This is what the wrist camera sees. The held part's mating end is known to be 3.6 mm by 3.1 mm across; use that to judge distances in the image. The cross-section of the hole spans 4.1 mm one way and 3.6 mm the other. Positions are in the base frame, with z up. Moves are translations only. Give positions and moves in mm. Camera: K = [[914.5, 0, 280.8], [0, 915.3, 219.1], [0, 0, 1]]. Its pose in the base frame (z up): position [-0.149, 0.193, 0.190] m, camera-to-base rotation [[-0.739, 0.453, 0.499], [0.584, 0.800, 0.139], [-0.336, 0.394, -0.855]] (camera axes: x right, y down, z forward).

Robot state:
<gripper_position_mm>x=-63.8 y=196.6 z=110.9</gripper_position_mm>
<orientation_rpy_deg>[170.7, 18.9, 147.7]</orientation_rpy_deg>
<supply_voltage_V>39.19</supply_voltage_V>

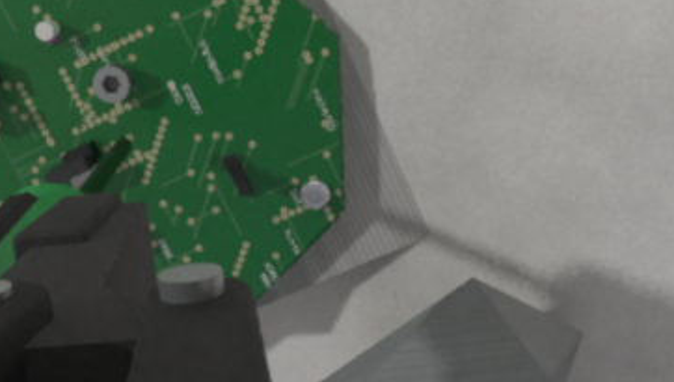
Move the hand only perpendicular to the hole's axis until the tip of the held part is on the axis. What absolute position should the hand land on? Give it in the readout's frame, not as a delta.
x=-67.2 y=185.2 z=110.5
